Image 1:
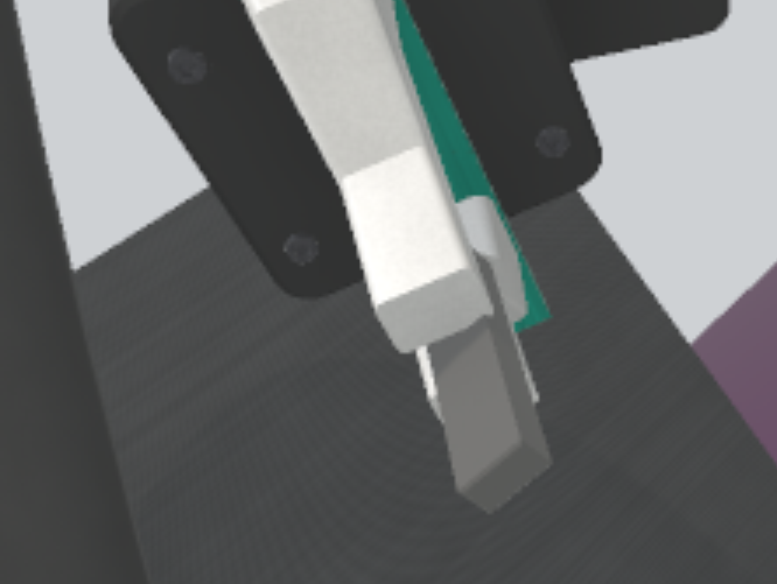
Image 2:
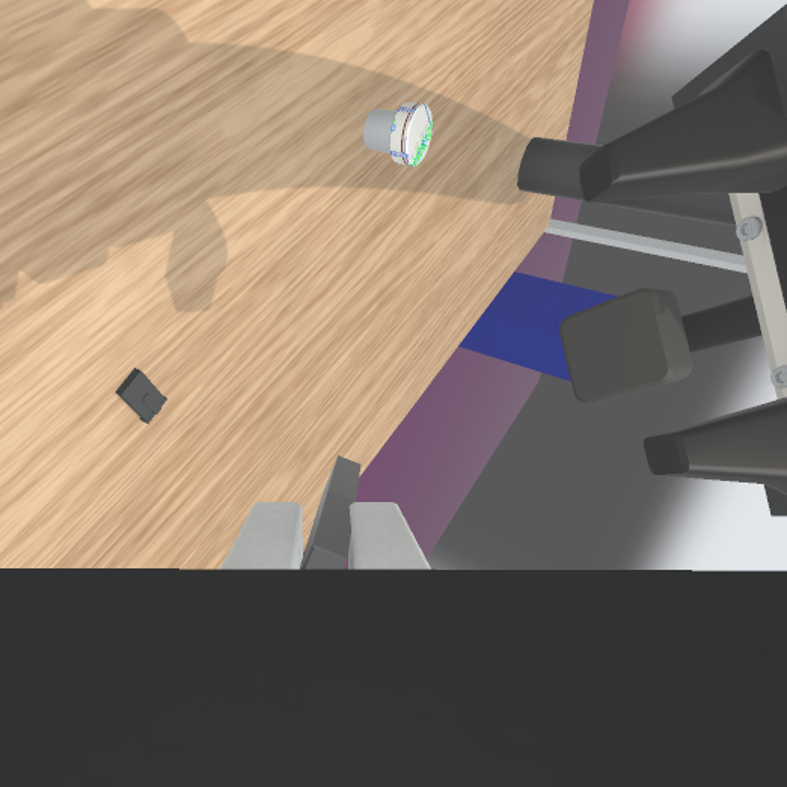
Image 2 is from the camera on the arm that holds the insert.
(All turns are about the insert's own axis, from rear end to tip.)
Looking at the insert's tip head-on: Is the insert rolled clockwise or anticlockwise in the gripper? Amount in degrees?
Anticlockwise, 20.7 degrees

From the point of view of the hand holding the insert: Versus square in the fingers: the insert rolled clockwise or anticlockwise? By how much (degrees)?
Clockwise, 20.7 degrees
